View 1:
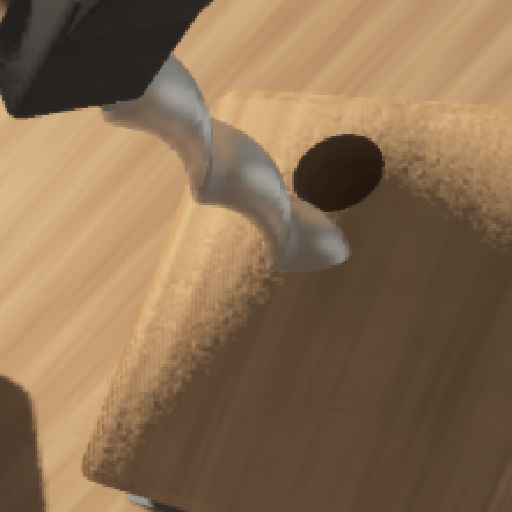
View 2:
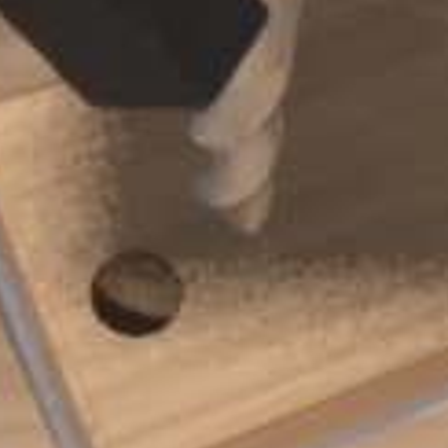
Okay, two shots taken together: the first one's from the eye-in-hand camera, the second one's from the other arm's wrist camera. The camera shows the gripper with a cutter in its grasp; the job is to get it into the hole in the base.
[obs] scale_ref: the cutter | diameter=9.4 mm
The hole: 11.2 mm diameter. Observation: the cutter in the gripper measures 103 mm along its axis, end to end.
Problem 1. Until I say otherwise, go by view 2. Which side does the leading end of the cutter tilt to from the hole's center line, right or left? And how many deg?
right, 3 degrees
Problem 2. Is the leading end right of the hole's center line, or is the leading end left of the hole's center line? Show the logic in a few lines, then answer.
Leading end at (232,202), hole at (136,293)
Gap along the axis ≈ 8.0 mm
Pushed straight in, it lands at (227,227)
Its miss has a component of 79.7 px right
Scale that way ≈ 8.16 px/mm
Offset = 79.7 / 8.16 = 9.8 mm
Final answer: right
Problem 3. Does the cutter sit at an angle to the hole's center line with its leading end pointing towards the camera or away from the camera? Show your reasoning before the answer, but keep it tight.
Leading end at (232,202)
30 mm back along its center line: (235,129)
If it were straight, that would be at (256,88)
The difference has a component of 41.2 px towards the camera
At about 8.7 px/mm, that's 41.2 / 8.7 = 4.7 mm
Its back end leans asin(4.7 / 30) = 9° that way, so its leading end points away from the camera
Final answer: away
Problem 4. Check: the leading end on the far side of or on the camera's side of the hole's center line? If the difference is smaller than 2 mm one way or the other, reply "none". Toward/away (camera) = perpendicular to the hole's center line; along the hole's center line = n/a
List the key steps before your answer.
View 2: leading end at (232,202), hole at (136,293)
View 1: leading end at (312,257), hole at (337,173)
Let g be the gap along the axis, d the offset away from view 2's camera, and s the offset to the right in view 2
s ≈ 9.8 mm
In view 2 it looks 11.6 mm out along the axis: 0.34 g + 0.94 d - 0.07 s = 11.6
In view 1 it looks -6.8 mm out along the axis: 0.39 g - 0.92 d - 0.06 s = -6.8
Solving: g = 8.0 mm, d = 10.2 mm
Final answer: far side
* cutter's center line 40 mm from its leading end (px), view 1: (187,135)
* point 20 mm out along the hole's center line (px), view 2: (141,232)
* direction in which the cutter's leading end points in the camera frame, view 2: [-0.13, 0.27, 0.95]
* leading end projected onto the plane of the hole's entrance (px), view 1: (330,270)
